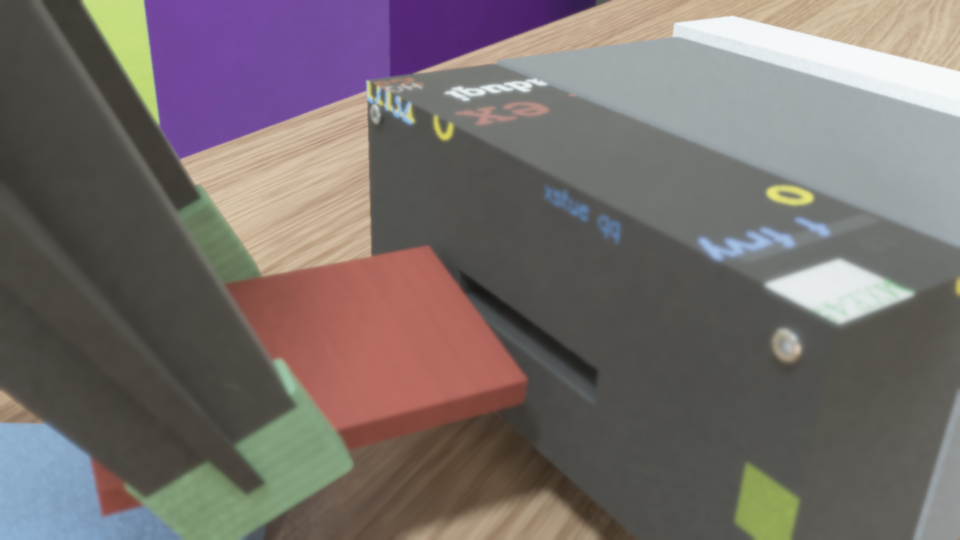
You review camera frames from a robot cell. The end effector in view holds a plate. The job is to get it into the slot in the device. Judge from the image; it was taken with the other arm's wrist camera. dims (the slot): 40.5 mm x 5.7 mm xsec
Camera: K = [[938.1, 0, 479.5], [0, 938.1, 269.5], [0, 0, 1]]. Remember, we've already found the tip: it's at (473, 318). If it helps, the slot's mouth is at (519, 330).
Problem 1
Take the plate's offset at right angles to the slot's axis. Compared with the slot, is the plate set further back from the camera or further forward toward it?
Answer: Further back
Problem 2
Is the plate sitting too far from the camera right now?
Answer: Yes
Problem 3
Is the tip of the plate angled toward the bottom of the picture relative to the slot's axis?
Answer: yes
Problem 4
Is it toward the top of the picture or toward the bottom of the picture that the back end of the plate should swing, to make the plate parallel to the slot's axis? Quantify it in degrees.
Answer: down, 3°
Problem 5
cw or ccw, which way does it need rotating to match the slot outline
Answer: ccw
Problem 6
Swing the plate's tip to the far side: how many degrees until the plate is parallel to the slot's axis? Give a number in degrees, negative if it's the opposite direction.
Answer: 5
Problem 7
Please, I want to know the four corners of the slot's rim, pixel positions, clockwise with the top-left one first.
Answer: (457, 270), (595, 371), (592, 401), (457, 297)
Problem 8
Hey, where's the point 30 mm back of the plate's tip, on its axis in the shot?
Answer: (308, 355)
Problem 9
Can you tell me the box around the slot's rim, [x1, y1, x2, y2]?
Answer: [457, 270, 595, 401]
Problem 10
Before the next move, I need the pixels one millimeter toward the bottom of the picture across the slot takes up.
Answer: 5.8
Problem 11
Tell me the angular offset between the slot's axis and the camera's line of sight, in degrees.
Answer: 59°
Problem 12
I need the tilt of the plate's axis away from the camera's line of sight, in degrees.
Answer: 67°
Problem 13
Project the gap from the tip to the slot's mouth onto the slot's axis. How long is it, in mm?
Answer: 4 mm
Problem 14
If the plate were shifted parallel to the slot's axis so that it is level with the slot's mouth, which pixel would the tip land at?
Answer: (493, 312)
